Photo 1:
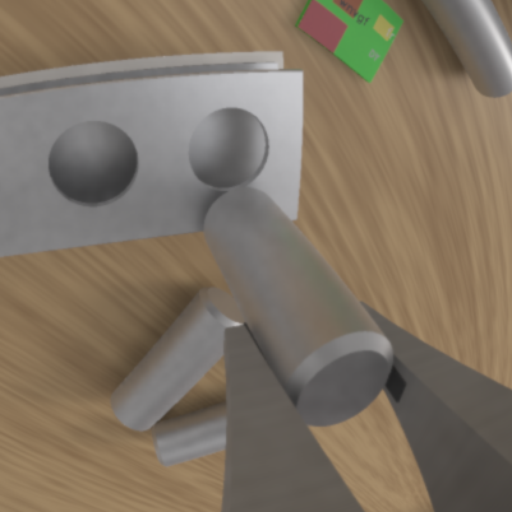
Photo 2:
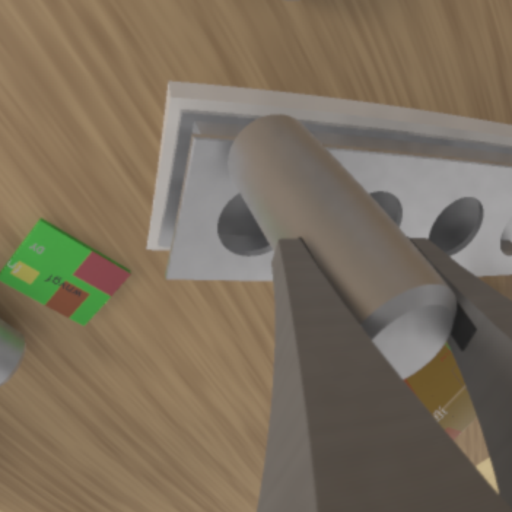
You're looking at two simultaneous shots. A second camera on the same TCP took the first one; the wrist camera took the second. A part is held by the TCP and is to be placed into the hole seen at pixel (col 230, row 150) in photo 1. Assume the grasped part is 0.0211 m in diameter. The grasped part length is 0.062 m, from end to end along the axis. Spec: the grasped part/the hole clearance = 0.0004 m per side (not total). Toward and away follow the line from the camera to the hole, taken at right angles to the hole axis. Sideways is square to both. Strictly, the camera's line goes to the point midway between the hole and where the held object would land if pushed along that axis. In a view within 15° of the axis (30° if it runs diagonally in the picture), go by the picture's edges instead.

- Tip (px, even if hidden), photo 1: x=239, y=221
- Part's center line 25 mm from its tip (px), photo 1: x=272, y=270
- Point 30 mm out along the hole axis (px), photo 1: x=283, y=195
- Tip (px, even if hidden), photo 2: x=267, y=152
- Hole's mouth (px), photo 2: x=258, y=222
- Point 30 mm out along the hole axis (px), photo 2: x=297, y=302
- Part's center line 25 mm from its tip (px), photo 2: x=312, y=211
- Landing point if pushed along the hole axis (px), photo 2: x=266, y=151
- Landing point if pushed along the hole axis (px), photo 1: x=238, y=220
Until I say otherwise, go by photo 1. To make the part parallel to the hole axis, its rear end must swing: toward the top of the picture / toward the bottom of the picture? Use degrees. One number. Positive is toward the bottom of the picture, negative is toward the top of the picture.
-1
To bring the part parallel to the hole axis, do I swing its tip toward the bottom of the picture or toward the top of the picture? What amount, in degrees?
1° down
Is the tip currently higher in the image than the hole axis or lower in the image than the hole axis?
Lower
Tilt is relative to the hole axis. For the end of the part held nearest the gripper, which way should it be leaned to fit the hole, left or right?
right
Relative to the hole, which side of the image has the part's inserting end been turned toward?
Right
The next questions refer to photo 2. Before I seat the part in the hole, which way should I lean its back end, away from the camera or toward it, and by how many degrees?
Toward the camera, by 2 degrees.
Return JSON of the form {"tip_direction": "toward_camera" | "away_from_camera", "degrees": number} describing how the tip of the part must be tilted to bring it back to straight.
{"tip_direction": "away_from_camera", "degrees": 2}
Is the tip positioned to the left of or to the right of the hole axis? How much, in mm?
10.5 mm right
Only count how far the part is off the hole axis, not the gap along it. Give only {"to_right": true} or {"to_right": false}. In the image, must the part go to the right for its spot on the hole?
{"to_right": false}
